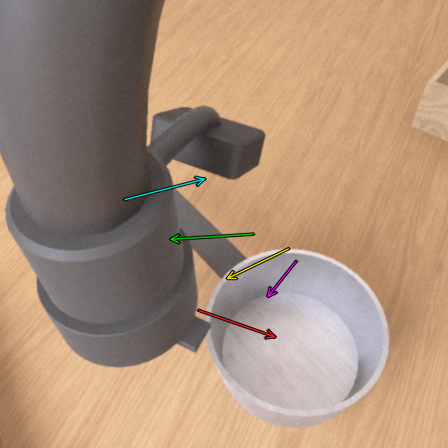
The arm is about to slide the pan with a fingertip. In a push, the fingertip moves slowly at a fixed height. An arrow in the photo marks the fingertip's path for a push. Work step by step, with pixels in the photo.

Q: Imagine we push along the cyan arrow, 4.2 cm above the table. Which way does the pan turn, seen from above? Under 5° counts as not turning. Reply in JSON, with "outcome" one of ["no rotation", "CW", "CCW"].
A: Center of mass: (281, 331)
Path: (124, 199) to (204, 179)
Looking along the push, its line passes 15.2 cm left of the center of mass.
Pushing on the left turns it clockwise.
Answer: {"outcome": "CW"}
